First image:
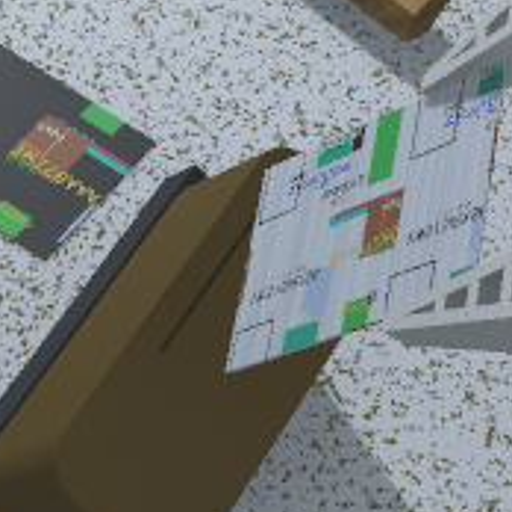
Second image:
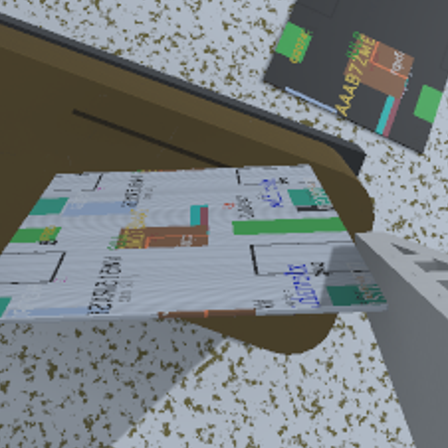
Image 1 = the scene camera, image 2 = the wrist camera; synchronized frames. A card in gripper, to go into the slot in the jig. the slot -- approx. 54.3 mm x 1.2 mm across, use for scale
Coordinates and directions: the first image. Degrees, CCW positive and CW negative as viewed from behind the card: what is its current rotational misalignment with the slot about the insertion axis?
23°
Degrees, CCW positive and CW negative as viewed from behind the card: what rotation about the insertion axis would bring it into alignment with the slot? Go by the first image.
-23°
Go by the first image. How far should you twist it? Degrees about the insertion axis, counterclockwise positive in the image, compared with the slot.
-23
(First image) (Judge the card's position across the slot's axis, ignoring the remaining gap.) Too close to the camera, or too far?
Too far.
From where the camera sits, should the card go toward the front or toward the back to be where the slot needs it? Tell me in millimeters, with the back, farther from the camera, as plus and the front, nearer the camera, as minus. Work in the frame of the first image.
-1.0 mm
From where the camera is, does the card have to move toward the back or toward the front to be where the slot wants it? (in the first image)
front
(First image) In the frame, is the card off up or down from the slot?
down
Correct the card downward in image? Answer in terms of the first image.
No
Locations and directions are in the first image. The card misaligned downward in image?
Yes
